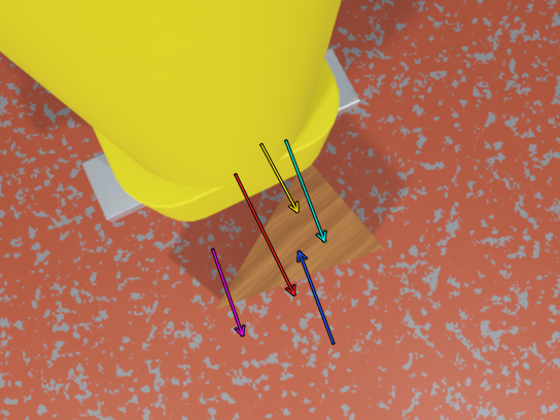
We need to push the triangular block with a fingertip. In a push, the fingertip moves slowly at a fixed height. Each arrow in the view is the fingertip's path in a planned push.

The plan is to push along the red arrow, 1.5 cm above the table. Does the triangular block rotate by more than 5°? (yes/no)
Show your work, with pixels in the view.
The push goes from [235, 174] to [294, 294].
In the view, it goes mostly down.
The center of mass is at [298, 240].
The push's line passes left of the center of mass.
Pushing down, left of the center of mass, turns it counterclockwise.
Answer: yes
